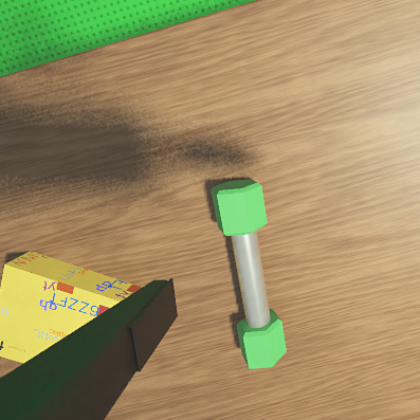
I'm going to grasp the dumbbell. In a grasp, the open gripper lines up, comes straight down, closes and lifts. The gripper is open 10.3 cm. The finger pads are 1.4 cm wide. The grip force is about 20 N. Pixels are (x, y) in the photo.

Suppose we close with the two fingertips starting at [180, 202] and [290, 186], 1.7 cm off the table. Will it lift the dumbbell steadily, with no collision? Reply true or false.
false
